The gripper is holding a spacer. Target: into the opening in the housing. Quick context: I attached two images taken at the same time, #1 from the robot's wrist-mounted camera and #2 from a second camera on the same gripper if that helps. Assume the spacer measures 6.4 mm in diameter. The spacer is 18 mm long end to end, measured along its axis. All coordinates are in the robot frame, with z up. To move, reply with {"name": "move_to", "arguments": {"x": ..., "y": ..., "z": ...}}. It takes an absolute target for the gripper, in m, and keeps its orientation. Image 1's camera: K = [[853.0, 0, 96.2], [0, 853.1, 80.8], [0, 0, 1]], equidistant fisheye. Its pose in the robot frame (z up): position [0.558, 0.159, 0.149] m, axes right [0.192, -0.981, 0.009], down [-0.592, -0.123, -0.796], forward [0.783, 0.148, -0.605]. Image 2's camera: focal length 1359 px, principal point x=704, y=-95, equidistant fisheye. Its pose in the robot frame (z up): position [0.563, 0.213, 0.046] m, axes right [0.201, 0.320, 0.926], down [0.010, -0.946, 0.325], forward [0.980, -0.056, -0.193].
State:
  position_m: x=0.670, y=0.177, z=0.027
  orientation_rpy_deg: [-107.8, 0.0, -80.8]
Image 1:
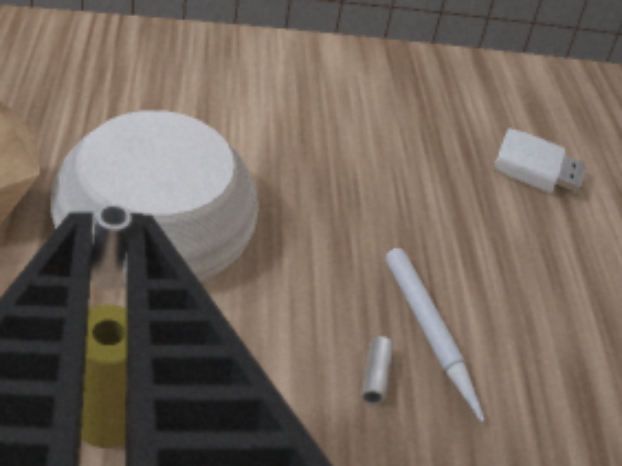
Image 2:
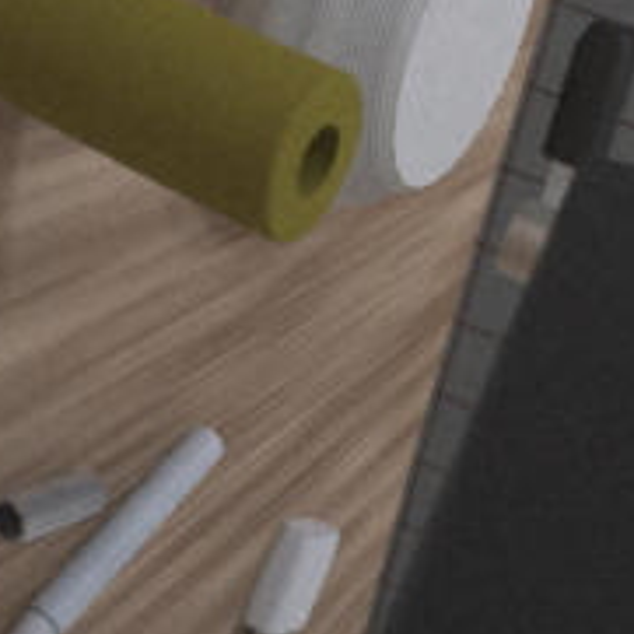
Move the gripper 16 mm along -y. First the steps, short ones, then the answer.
Now at x=0.670, y=0.177, z=0.027
Move by x=0.000, y=-0.016, z=0.000
x: 0.670 + 0.000 = 0.670
y: 0.177 - 0.016 = 0.161
z: 0.027 + 0.000 = 0.027
=> {"name": "move_to", "arguments": {"x": 0.670, "y": 0.161, "z": 0.027}}
